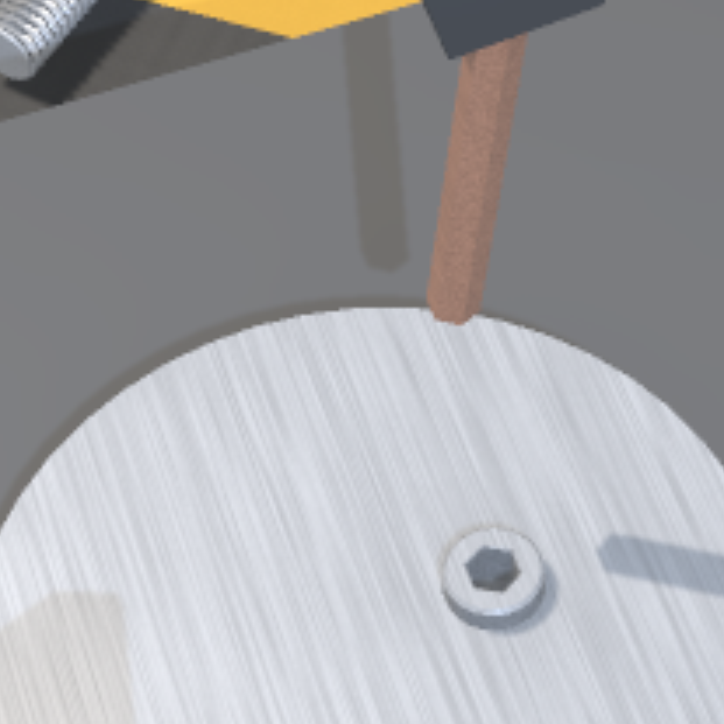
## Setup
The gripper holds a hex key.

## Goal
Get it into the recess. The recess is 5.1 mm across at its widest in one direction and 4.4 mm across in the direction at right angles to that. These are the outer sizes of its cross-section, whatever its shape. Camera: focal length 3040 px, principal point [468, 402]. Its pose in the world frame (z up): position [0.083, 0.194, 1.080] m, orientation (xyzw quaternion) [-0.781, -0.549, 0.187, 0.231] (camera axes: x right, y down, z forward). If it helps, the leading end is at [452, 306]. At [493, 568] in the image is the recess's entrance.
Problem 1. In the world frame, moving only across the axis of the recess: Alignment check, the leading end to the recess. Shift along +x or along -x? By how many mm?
9.8 mm +x

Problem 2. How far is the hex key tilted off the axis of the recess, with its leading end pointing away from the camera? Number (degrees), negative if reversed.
-2

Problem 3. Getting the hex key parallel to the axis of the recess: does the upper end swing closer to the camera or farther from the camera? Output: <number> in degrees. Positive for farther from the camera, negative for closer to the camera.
-2

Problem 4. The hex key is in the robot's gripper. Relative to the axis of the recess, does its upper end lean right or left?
right

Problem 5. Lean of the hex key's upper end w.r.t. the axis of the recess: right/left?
right
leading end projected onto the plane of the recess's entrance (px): [465, 480]

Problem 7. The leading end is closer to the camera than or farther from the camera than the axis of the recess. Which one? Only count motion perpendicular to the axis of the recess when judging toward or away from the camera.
farther
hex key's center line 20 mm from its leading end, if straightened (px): [441, 157]

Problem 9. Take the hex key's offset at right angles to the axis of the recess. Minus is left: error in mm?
-1.9 mm

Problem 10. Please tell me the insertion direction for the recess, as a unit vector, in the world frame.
[0.00, 0.00, -1.00]

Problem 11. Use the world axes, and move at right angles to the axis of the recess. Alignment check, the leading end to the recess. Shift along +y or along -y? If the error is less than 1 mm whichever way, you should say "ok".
ok
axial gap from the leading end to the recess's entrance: 27.0 mm
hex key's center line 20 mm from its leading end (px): [477, 149]

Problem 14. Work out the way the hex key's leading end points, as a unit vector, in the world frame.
[0.00, -0.15, -0.99]
